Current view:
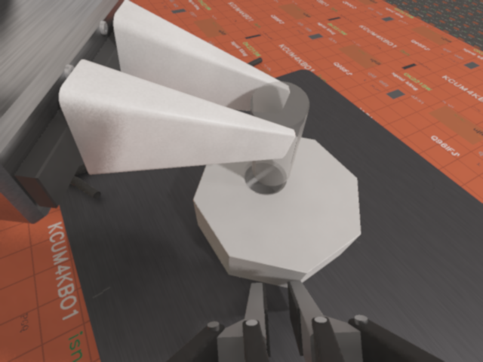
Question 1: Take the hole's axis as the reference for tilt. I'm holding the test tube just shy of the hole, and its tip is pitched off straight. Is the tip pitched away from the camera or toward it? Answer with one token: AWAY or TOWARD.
AWAY

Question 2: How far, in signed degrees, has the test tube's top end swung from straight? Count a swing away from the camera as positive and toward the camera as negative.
-12°

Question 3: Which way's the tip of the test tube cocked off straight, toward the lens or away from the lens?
Away

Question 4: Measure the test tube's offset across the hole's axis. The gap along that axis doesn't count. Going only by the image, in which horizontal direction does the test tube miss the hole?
Rightward

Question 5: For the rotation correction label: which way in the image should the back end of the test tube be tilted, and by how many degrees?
Right, 3°

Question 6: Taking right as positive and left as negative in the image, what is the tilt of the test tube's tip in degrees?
3°
